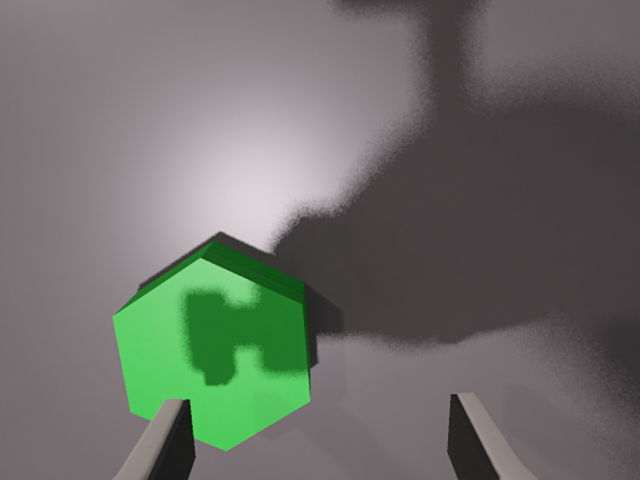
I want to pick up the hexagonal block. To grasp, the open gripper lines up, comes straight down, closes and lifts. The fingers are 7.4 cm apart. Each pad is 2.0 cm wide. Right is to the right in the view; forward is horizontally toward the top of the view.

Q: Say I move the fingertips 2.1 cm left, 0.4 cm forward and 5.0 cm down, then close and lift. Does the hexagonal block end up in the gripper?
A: No
